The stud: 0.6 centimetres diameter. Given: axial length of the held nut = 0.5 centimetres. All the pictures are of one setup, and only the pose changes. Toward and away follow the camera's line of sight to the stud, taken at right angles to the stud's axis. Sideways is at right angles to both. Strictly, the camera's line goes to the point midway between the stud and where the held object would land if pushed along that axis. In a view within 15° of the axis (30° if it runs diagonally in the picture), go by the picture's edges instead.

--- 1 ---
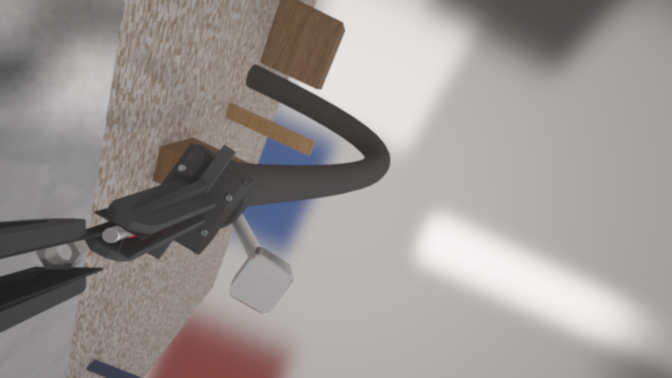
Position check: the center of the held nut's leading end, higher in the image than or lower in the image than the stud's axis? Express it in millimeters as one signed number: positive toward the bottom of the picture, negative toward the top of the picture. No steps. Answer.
0
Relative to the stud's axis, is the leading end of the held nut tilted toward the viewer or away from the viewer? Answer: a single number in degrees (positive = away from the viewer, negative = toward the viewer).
0
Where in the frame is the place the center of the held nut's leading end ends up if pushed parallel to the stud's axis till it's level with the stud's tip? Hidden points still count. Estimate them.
[110, 235]
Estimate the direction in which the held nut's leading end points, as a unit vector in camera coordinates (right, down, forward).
[-0.23, -0.03, 0.97]

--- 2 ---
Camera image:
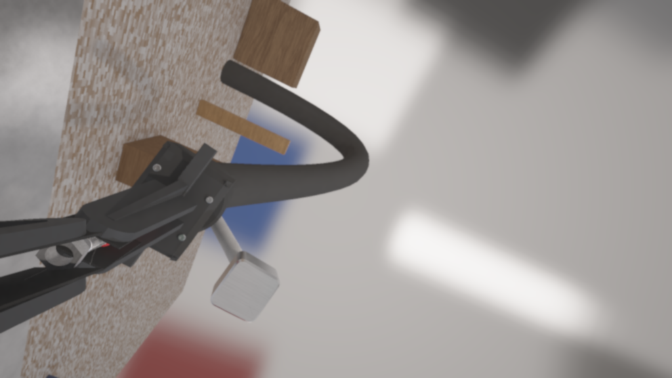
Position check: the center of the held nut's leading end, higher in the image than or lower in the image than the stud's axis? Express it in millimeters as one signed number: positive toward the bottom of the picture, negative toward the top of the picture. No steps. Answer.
-1
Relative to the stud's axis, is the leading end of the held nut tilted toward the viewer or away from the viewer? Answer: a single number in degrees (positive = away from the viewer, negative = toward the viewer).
-5
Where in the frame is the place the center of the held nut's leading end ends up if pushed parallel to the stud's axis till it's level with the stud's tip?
[85, 241]
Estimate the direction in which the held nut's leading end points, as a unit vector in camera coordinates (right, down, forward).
[-0.30, -0.24, 0.92]

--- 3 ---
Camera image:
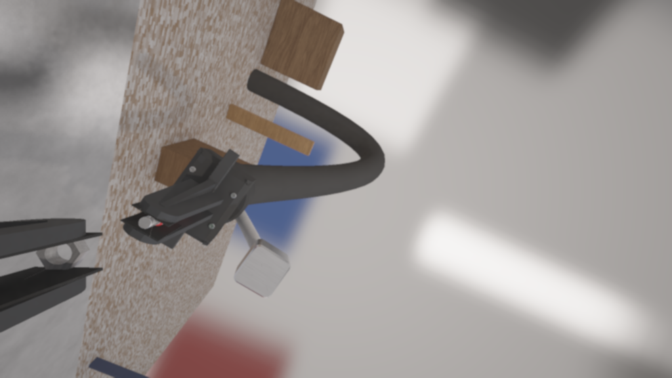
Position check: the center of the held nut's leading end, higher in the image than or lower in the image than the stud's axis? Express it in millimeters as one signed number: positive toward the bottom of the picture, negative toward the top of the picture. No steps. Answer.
0
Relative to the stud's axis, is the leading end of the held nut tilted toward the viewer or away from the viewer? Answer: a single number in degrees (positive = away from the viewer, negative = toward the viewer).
0
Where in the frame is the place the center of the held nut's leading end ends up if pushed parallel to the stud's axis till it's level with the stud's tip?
[145, 223]
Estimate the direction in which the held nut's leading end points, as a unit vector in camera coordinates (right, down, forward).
[-0.23, -0.03, 0.97]

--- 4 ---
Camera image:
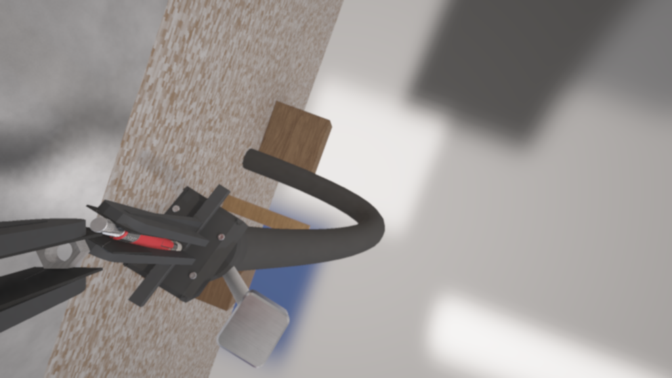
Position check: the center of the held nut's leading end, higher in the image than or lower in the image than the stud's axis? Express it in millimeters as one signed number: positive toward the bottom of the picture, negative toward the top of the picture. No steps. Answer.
10
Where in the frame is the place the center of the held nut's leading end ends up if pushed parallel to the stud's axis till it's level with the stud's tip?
[103, 254]
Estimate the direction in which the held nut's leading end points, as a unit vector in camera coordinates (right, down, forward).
[-0.24, 0.14, 0.96]

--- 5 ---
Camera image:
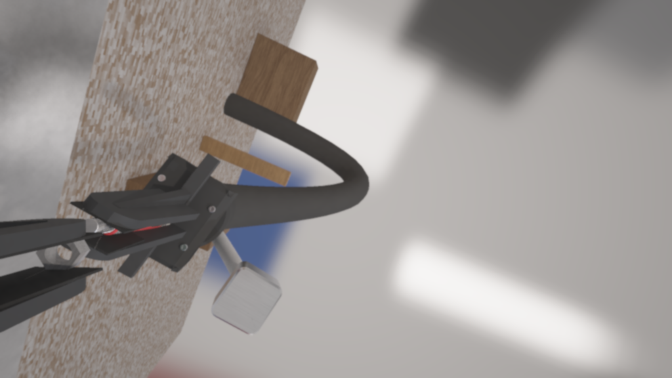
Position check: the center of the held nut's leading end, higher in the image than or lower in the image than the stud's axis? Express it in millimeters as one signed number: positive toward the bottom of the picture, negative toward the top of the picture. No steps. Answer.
7
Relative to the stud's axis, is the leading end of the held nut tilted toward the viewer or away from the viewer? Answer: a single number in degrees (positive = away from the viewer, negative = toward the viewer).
-6
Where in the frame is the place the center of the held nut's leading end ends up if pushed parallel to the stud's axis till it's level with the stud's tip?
[88, 245]
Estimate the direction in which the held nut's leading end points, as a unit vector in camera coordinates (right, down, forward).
[-0.23, -0.03, 0.97]

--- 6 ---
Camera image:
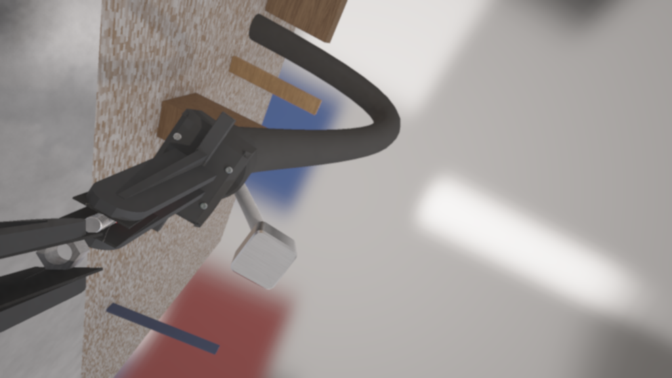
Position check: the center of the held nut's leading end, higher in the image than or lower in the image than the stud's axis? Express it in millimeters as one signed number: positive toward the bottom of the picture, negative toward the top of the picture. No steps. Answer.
4
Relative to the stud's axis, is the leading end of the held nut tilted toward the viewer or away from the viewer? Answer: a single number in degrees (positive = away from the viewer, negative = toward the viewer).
5
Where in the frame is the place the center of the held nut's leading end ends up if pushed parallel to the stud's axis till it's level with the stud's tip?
[92, 237]
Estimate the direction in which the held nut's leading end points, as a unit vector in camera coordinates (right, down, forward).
[-0.23, -0.03, 0.97]

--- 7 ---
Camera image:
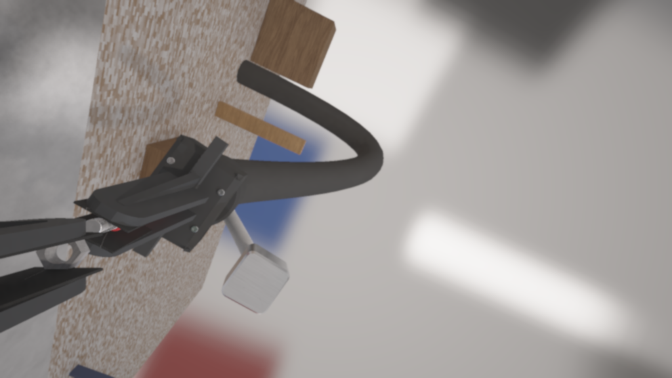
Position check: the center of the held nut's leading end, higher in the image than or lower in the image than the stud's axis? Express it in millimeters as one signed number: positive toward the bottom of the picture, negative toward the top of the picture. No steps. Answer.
5
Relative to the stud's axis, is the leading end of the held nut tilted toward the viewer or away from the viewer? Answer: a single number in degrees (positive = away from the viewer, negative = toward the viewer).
3
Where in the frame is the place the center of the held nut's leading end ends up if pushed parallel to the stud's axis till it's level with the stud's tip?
[91, 242]
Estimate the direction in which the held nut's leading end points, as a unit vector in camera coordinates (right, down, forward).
[-0.27, 0.10, 0.96]

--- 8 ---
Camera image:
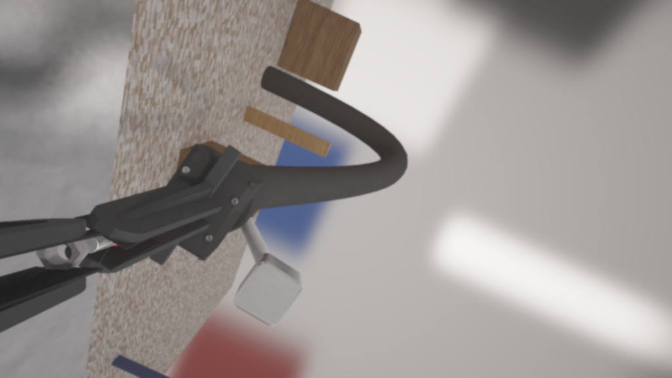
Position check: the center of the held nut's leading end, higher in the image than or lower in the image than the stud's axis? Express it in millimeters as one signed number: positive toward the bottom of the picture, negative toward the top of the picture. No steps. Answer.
-1
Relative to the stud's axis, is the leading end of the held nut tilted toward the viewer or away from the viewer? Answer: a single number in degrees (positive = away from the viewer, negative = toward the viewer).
3
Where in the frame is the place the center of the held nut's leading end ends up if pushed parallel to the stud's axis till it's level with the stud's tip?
[93, 242]
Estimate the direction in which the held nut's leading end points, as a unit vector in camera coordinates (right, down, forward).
[-0.23, -0.03, 0.97]
